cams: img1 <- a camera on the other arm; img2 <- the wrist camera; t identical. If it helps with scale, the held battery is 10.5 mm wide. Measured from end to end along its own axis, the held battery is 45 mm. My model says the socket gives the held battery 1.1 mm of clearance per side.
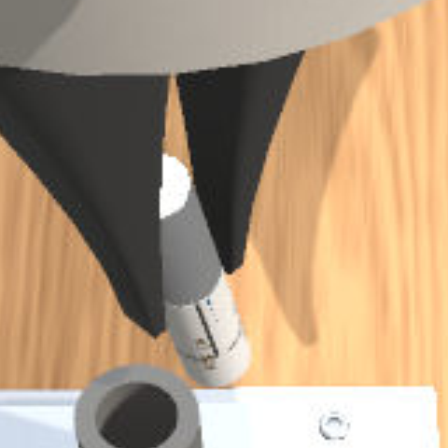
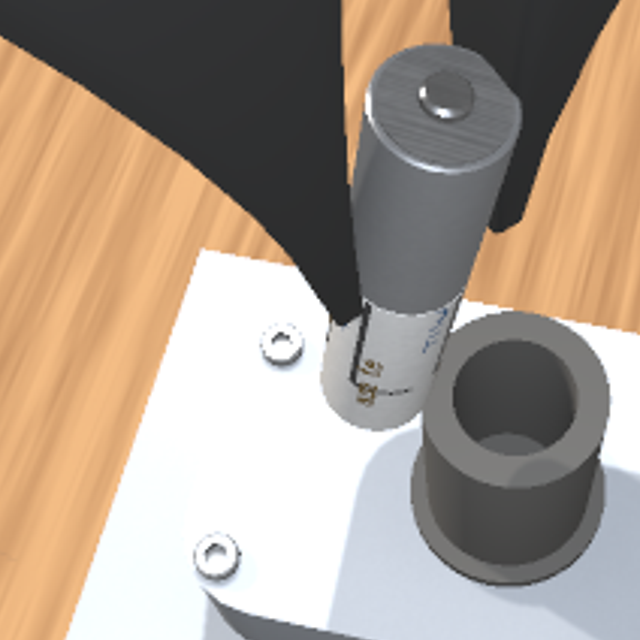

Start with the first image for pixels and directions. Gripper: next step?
Swing the held battery's top 9° to the right and 3° further from the camera, pivoting on its tip. Shift the held battery 13.2 mm to the left and 3.5 mm nearer to the camera. Then guide it straight in.
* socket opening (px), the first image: [136, 416]
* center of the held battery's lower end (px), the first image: [217, 358]
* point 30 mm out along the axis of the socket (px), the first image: [118, 302]
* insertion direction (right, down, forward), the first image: [-0.07, 0.46, 0.89]
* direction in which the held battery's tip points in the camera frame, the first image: [0.08, 0.39, 0.92]
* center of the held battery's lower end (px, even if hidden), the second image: [375, 381]
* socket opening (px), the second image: [515, 396]
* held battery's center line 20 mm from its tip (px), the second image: [401, 278]
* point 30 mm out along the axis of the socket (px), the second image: [526, 253]
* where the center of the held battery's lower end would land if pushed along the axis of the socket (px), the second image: [380, 415]
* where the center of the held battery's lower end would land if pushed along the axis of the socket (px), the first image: [219, 388]

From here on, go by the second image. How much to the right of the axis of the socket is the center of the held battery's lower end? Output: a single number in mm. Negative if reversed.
-13.5

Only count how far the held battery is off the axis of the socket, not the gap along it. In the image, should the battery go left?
No
